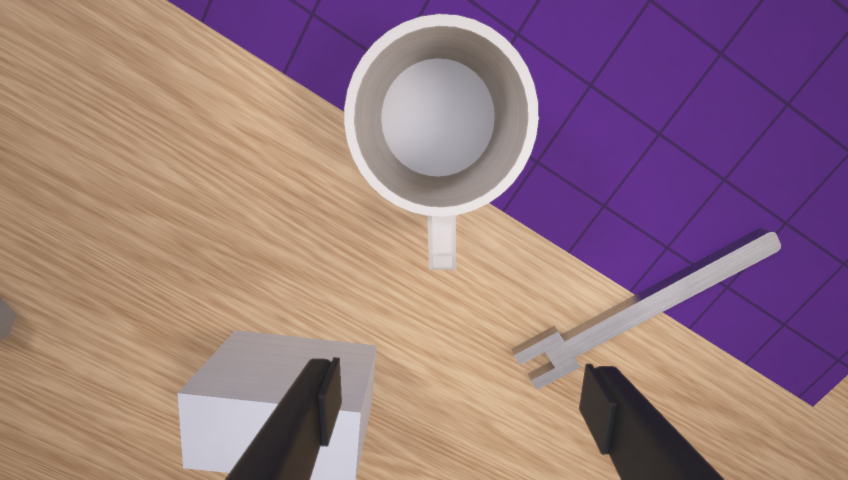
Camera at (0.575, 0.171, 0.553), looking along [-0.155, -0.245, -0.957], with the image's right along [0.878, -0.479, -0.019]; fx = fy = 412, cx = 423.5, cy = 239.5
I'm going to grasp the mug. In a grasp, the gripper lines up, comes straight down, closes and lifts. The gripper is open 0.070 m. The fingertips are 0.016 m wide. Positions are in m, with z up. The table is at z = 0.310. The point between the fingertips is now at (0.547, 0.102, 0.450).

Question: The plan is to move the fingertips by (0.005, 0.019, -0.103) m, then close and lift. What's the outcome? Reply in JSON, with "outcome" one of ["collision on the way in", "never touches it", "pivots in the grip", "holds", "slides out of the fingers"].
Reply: {"outcome": "holds"}

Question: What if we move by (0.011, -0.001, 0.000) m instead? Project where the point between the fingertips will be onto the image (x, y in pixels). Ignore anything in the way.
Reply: (496, 370)

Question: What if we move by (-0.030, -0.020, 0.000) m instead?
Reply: (405, 467)

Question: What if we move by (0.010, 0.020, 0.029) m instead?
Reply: (469, 378)
